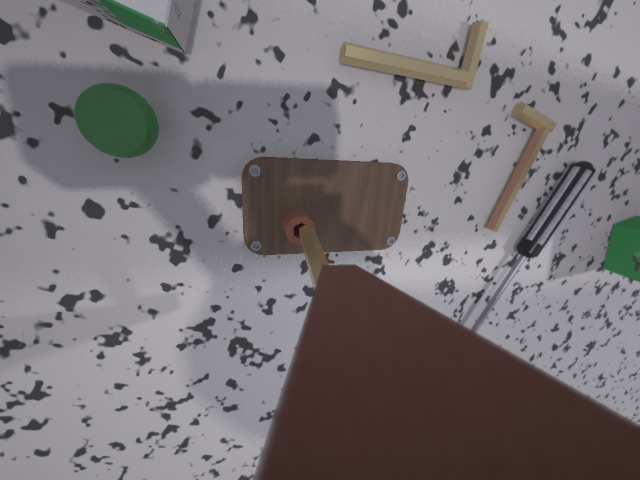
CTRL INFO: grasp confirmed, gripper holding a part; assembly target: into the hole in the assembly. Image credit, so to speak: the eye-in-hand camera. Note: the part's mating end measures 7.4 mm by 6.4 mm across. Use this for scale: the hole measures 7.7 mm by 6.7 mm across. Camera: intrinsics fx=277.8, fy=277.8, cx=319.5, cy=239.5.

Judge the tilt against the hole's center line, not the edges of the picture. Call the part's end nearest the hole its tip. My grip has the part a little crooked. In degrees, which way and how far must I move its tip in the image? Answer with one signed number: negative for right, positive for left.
4°
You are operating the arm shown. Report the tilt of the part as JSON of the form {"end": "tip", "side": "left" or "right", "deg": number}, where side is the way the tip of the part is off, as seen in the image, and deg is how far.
{"end": "tip", "side": "right", "deg": 4}
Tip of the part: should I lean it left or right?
Left.
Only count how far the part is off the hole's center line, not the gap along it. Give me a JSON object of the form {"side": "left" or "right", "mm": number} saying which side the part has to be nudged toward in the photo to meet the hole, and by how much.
{"side": "left", "mm": 2.1}
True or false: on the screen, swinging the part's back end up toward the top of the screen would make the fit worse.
False
